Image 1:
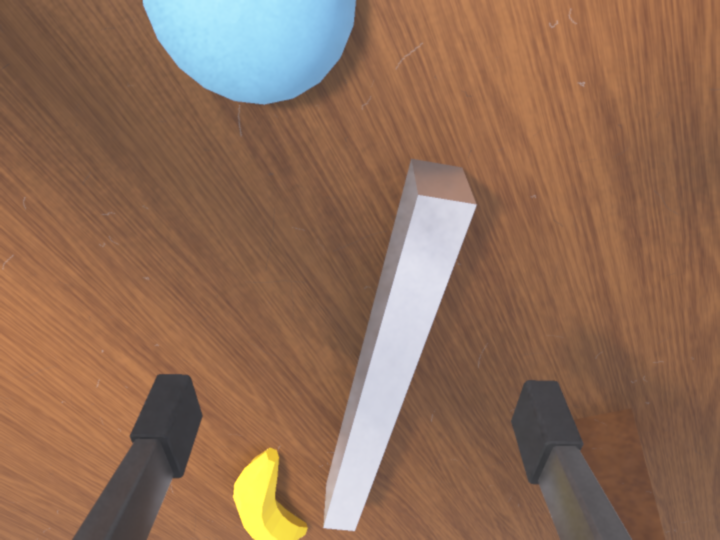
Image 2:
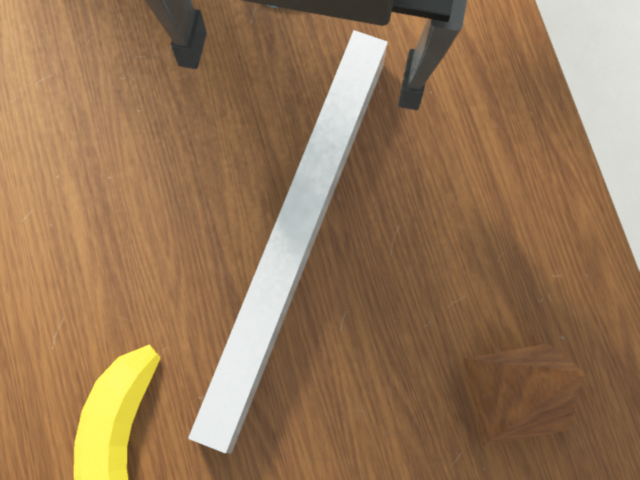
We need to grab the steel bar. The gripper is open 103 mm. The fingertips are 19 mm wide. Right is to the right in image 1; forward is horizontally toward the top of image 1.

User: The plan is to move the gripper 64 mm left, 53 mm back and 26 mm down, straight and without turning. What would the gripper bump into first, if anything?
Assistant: Nothing

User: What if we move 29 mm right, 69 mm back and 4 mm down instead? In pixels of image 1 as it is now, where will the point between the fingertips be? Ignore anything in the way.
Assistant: (427, 496)

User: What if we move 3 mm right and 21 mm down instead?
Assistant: (365, 351)

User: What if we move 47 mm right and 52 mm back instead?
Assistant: (479, 484)

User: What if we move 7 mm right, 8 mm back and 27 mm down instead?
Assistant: (376, 353)

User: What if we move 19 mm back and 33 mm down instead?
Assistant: (358, 361)

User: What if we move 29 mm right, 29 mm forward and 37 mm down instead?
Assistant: (441, 260)
